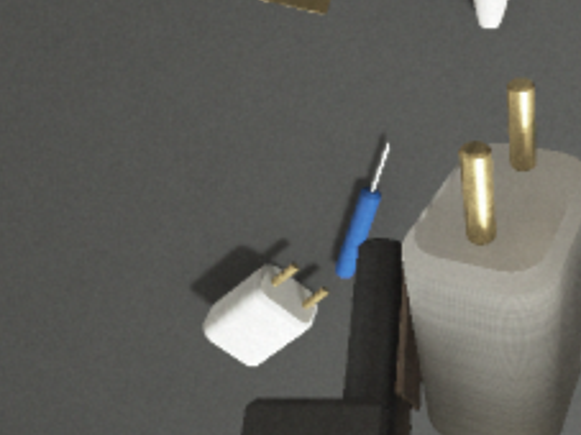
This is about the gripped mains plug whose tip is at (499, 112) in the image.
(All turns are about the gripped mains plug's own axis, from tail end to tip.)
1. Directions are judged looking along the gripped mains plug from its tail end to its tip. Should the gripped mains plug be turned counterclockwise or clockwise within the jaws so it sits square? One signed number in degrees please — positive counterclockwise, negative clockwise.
-20

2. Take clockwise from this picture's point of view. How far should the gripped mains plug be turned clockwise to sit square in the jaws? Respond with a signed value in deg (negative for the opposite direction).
-20

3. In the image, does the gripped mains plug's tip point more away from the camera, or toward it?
Toward

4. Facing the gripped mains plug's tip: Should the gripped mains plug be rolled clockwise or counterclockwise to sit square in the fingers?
Counterclockwise
